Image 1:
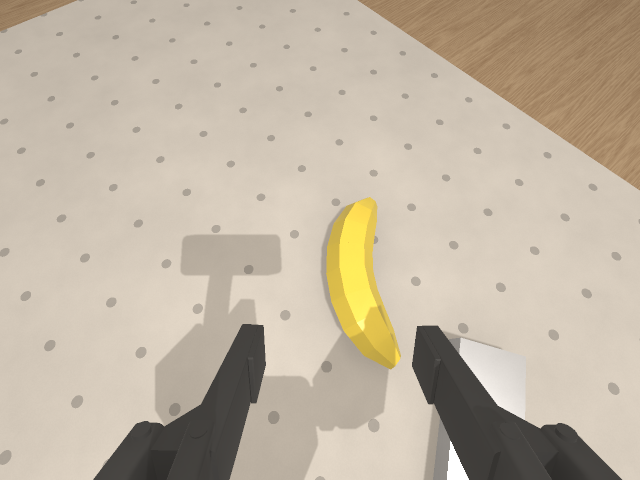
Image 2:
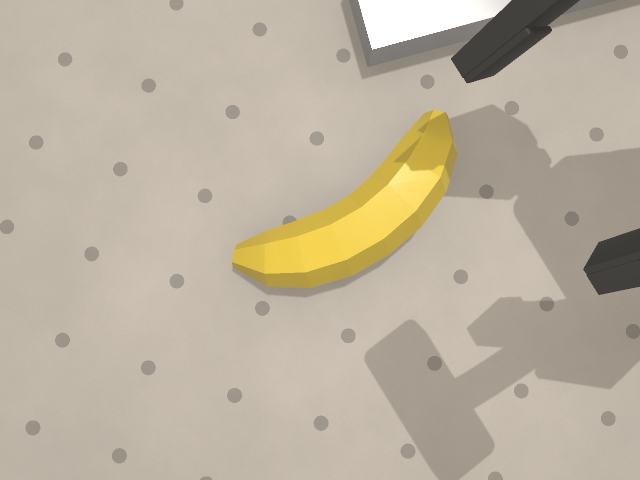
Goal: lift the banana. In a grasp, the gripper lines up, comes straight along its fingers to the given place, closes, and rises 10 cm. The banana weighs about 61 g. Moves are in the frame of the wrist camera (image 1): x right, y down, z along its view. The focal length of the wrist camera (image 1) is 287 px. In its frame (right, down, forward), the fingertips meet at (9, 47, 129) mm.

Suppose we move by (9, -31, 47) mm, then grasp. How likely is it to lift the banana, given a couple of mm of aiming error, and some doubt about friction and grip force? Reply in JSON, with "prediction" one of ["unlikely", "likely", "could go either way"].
{"prediction": "could go either way"}

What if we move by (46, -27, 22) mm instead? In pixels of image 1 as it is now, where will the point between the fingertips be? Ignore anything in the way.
(424, 277)

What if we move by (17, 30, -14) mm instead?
(383, 432)
